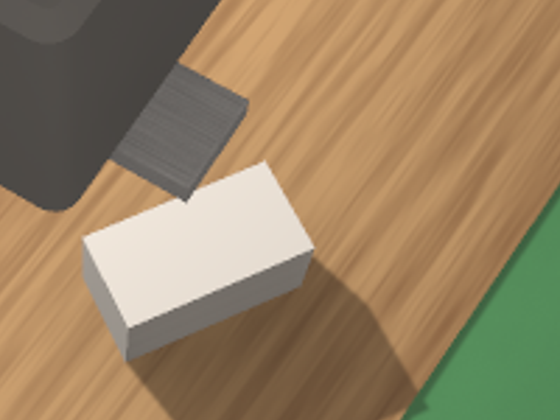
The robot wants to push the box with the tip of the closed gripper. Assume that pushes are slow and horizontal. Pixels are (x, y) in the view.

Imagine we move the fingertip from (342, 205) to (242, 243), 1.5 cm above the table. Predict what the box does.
It slides along with almost no turn.
